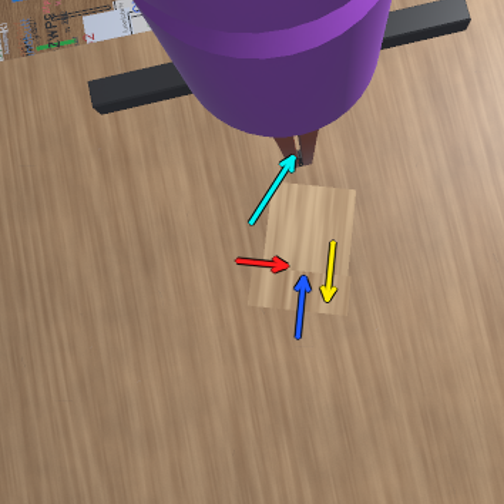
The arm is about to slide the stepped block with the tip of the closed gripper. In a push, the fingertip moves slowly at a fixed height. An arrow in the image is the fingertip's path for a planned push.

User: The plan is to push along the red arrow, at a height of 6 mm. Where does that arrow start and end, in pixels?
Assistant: From (237, 260) to (285, 265)

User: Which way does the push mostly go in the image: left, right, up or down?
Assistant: right

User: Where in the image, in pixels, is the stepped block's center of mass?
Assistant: (304, 267)

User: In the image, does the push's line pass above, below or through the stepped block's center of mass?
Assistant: Through it

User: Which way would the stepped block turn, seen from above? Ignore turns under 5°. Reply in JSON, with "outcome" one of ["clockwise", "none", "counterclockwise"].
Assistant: {"outcome": "none"}
